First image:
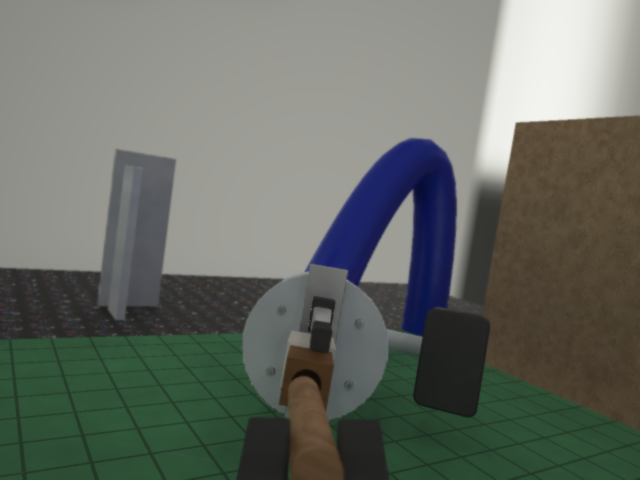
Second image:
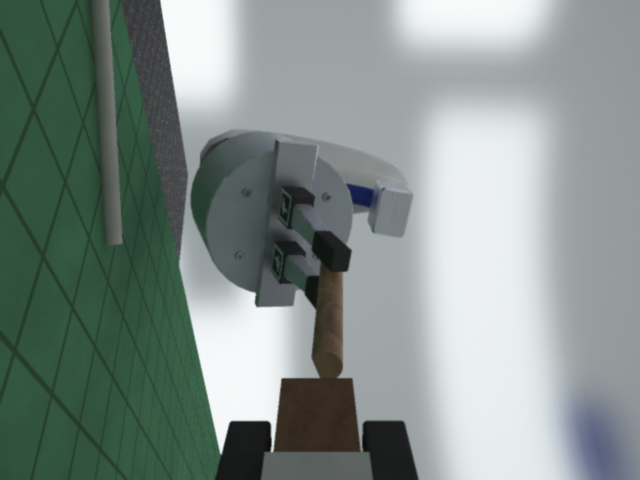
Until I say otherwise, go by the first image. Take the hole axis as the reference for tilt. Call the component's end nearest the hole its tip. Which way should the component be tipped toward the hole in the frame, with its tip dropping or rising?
rising
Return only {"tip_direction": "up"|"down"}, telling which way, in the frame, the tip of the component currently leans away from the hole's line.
{"tip_direction": "down"}
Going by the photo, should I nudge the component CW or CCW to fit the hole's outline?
Nudge it 20° CCW.
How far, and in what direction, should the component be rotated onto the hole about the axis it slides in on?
20 degrees counterclockwise
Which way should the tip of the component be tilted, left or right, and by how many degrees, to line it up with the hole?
Right, 4 degrees
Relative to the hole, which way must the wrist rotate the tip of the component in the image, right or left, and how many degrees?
Right, 4 degrees
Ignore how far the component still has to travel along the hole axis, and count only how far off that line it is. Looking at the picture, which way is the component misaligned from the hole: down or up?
Up
